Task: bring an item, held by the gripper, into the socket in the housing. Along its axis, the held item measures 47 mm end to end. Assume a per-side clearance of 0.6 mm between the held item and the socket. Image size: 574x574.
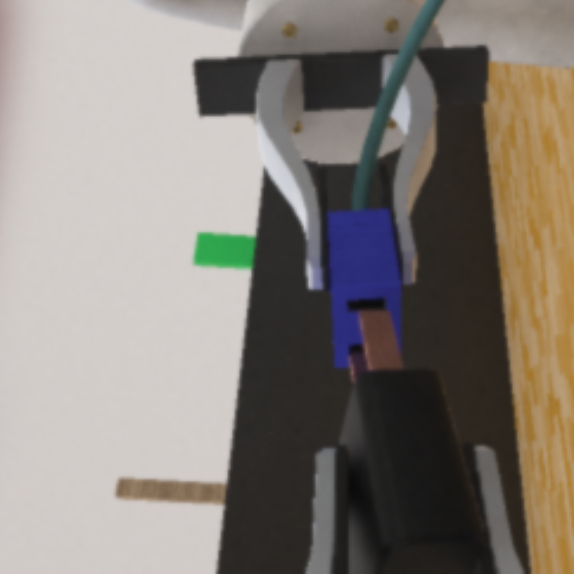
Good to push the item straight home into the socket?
Not yet. Swing the item's back end 4.7° left and 5.3° to the near side, pivoting on its tip. Turn it 10.2° counterclockwise, as seen from its back end. Move the item 2 mm to the far side. Then push it straight in.
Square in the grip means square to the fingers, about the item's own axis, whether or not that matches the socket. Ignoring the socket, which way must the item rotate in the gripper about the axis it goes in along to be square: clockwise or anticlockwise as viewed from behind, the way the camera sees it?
anticlockwise
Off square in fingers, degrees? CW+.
+10.8°
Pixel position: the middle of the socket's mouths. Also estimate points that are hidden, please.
x=367, y=327
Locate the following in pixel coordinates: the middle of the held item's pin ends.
x=368, y=333
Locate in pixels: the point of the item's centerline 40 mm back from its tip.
x=410, y=540
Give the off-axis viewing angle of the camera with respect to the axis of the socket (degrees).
46.5°
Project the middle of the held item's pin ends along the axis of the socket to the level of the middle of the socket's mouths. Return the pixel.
x=367, y=321
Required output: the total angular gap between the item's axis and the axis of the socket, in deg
7.1°
